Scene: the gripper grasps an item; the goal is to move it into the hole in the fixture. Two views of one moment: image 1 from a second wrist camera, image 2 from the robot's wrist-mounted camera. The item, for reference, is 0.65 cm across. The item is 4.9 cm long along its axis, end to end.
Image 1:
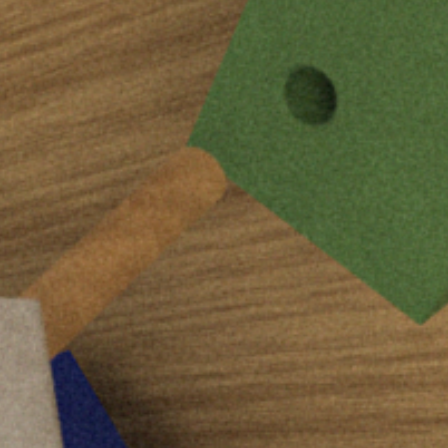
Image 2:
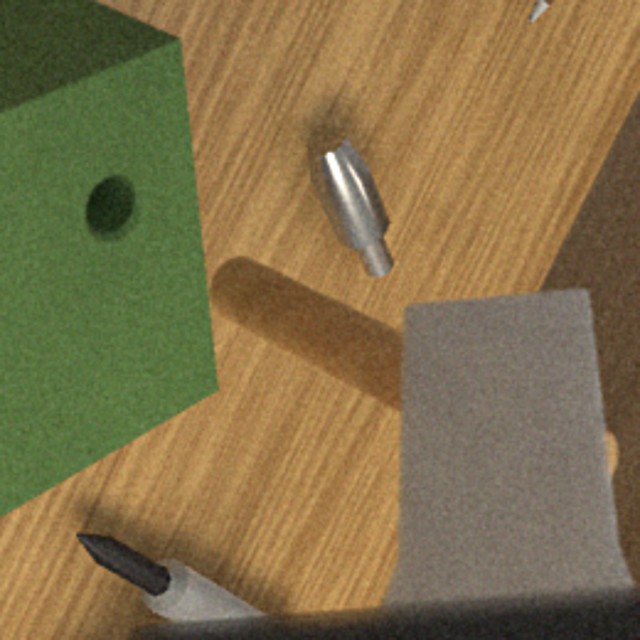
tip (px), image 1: (199, 174)
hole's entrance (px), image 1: (306, 98)
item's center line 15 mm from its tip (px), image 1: (111, 256)
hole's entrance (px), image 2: (114, 206)
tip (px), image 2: (236, 287)
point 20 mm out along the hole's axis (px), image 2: (238, 275)
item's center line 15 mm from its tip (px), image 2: (327, 333)
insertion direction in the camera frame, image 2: [-0.73, -0.43, 0.54]
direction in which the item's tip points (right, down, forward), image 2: [-0.64, -0.36, 0.68]
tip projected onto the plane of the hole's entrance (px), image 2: (106, 214)
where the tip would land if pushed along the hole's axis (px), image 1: (316, 101)
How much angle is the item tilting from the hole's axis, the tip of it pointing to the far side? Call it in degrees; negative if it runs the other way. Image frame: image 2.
10
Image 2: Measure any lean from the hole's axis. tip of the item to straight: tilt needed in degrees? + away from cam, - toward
-10°
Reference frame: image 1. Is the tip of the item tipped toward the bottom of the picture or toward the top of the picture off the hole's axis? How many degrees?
up, 9 deg
